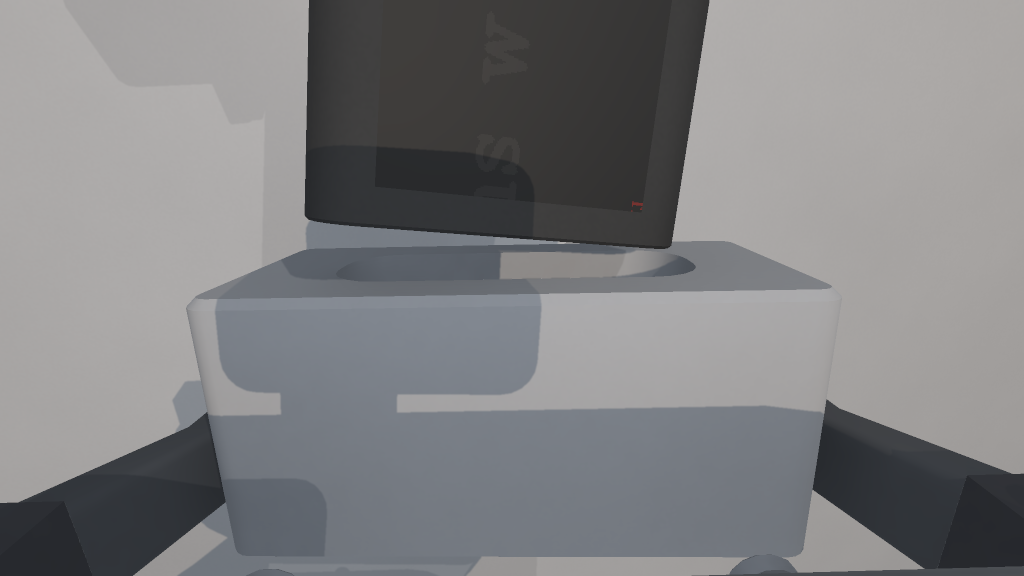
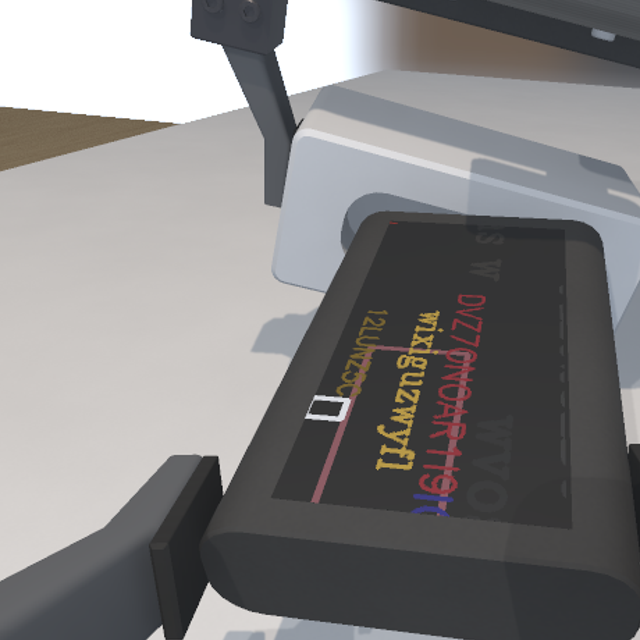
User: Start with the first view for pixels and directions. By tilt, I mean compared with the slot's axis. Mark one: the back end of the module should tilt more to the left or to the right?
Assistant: left

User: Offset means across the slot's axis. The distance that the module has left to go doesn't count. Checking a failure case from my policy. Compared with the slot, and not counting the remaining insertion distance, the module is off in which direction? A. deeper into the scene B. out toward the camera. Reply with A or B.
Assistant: B

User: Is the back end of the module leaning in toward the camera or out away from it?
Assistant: away

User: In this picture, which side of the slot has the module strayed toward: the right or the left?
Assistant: It has strayed toward the left.

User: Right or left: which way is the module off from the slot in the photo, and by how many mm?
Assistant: Left, 2 mm

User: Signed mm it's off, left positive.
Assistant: 2 mm
